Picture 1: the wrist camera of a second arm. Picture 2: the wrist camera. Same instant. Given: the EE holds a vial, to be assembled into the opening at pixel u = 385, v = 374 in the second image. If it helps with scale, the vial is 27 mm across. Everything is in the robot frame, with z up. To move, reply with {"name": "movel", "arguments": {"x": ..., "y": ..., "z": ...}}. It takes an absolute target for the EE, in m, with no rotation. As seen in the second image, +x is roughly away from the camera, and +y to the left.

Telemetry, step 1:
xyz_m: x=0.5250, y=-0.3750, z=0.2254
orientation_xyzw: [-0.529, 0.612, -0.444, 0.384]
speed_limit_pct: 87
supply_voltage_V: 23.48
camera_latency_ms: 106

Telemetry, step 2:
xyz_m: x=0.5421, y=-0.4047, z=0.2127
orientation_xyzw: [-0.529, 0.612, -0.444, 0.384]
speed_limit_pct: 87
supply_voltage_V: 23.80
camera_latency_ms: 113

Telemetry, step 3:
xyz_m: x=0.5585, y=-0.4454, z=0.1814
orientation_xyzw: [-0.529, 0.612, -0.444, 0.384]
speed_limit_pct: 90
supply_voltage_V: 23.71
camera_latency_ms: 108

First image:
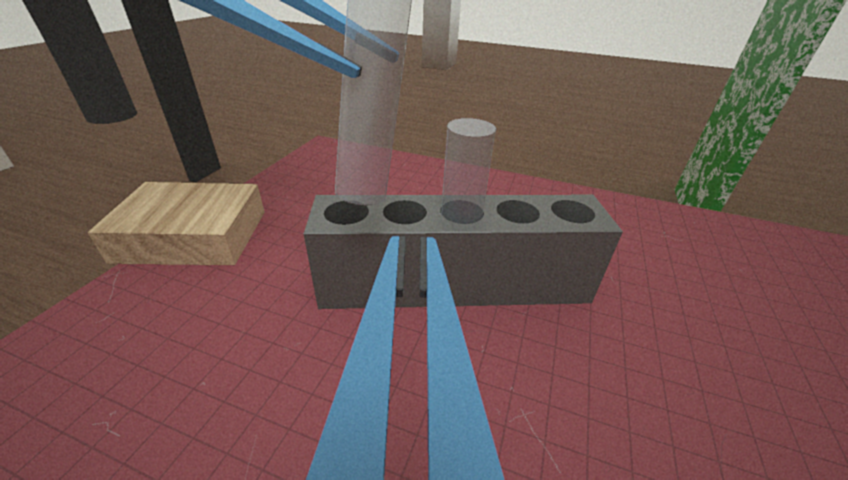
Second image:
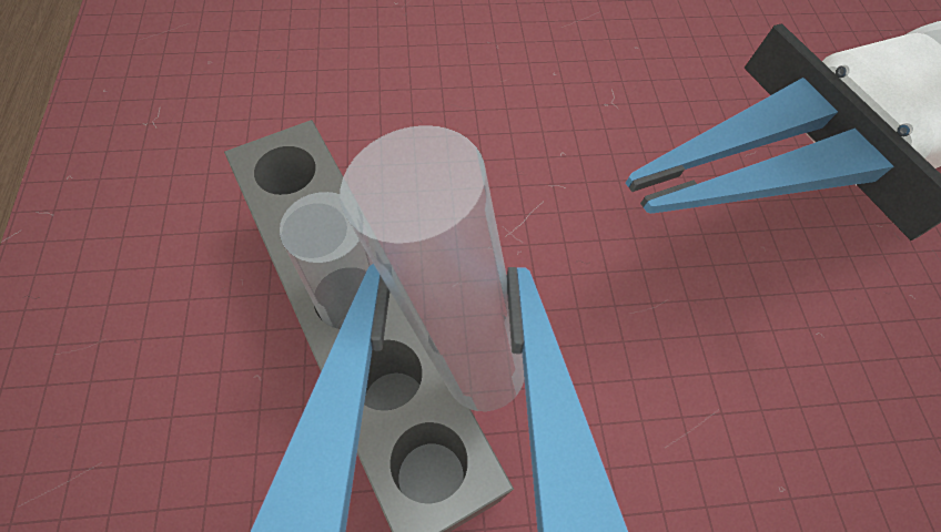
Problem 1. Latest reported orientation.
[-0.529, 0.612, -0.444, 0.384]
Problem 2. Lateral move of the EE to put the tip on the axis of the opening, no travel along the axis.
{"name": "movel", "arguments": {"x": 0.5711, "y": -0.4100, "z": 0.1814}}
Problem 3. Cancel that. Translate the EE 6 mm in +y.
{"name": "movel", "arguments": {"x": 0.5585, "y": -0.4394, "z": 0.1814}}
